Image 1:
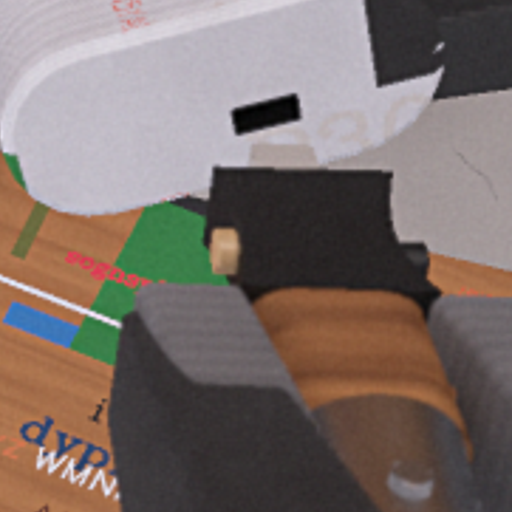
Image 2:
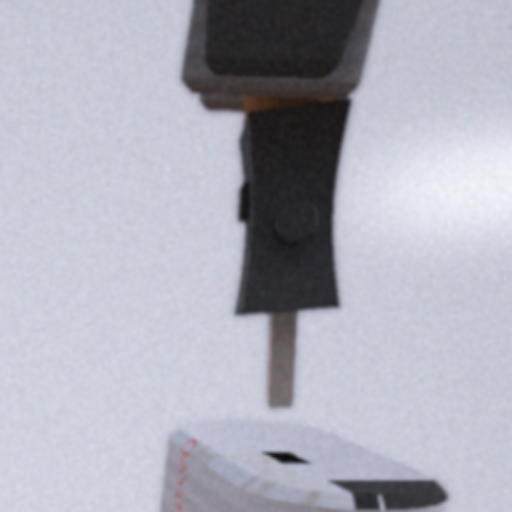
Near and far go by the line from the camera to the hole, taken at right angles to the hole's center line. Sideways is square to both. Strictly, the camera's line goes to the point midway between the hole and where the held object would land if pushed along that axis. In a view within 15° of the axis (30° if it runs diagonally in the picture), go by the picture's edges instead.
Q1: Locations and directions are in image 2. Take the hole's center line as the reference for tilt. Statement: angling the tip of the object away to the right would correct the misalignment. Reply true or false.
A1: false
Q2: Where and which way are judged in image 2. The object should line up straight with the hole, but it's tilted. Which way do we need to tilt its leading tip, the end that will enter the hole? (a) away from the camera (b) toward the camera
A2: a
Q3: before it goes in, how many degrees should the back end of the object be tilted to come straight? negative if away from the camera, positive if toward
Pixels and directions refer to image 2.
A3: +3°
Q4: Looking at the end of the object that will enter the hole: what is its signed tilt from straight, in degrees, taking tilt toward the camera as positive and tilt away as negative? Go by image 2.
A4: 3°
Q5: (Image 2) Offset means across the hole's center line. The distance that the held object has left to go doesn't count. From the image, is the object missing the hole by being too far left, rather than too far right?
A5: Yes
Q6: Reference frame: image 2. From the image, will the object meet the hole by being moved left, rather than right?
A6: No
